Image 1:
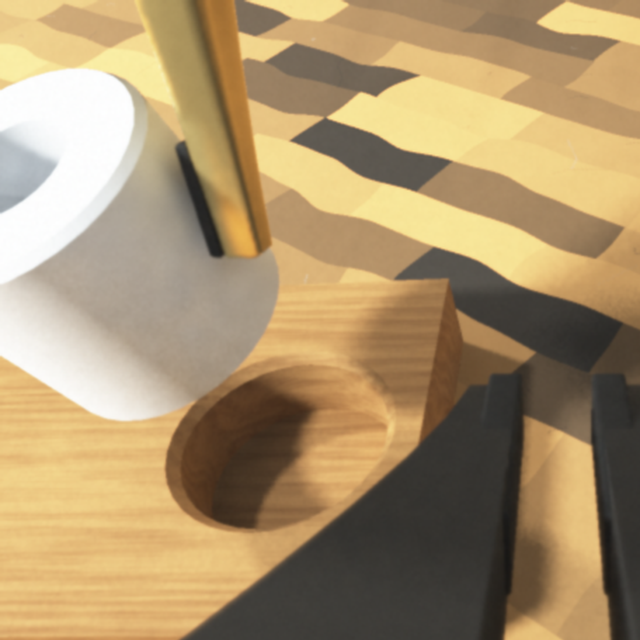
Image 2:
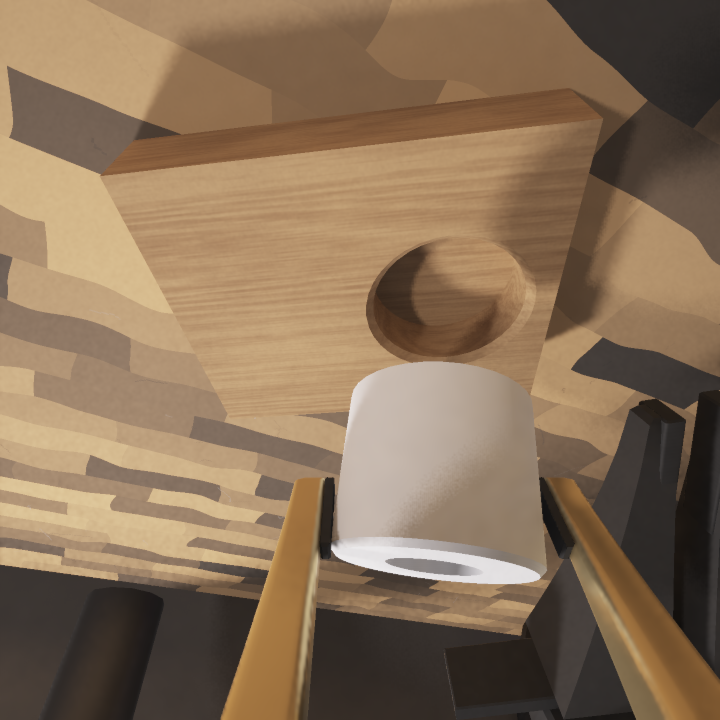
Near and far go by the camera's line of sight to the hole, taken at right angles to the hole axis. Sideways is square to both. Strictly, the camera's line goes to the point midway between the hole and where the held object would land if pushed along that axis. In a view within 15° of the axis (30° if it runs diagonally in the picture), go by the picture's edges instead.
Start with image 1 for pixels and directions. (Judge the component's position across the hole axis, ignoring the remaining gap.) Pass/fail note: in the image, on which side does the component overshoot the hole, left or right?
Left
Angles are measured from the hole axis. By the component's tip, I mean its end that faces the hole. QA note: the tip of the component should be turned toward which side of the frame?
Left
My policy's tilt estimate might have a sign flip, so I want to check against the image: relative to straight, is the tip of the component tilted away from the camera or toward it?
The tip is tilted away from the camera.
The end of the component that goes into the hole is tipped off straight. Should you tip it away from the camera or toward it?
toward
